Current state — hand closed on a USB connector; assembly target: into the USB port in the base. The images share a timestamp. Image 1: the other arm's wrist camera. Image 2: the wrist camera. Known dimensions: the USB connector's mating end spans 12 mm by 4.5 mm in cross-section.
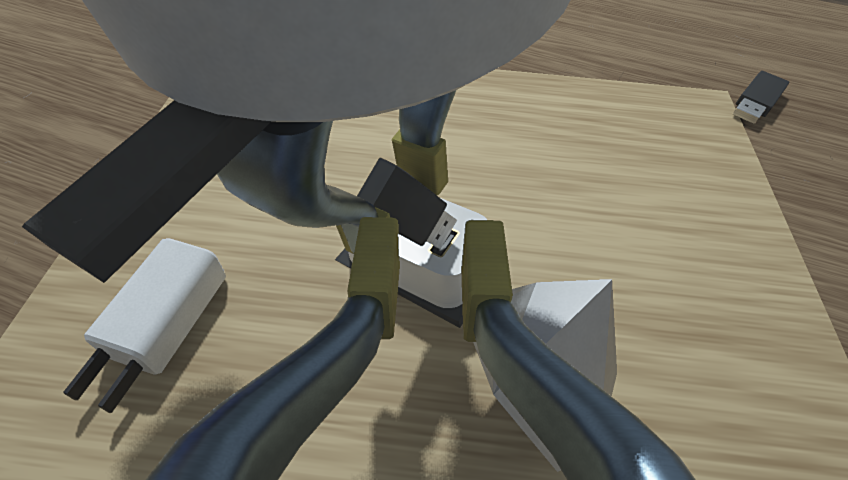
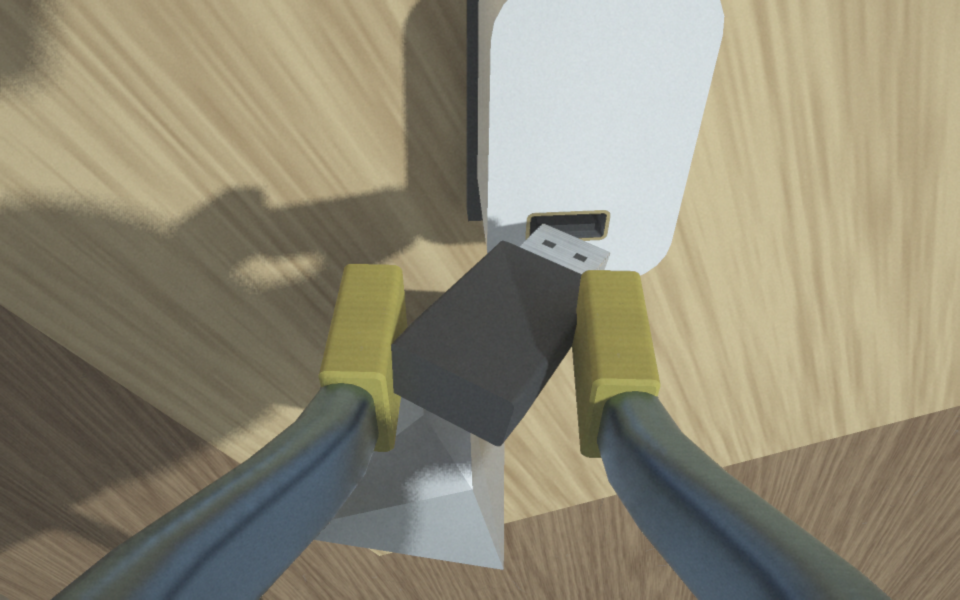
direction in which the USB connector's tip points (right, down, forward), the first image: [0.49, 0.28, 0.83]
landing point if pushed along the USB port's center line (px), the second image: (567, 228)
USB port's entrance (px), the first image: (443, 241)

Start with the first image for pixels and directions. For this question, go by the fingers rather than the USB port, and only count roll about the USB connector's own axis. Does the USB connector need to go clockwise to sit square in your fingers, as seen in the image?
No

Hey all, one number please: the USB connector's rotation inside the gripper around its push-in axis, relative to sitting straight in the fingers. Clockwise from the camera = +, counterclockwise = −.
13°
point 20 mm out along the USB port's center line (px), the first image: (443, 203)
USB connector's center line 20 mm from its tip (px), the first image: (416, 213)
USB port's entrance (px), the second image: (567, 226)

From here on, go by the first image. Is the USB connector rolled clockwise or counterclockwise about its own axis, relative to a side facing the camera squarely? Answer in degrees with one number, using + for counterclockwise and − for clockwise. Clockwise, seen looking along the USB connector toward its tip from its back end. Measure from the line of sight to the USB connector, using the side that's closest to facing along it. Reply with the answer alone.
+3
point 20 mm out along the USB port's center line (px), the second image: (589, 312)
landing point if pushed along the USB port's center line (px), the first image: (444, 241)

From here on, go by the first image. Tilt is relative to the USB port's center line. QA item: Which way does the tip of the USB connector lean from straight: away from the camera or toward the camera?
The tip leans 21° away from the camera.
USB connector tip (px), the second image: (572, 248)
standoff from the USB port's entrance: 5.3 mm
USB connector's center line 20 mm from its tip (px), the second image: (525, 303)
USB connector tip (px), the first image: (444, 232)
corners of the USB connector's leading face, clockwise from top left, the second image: (542, 222), (611, 251), (602, 275), (535, 246)

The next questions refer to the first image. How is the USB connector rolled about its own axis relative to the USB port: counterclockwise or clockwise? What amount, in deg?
10° clockwise

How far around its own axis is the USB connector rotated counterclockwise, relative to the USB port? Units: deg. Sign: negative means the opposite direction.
-10
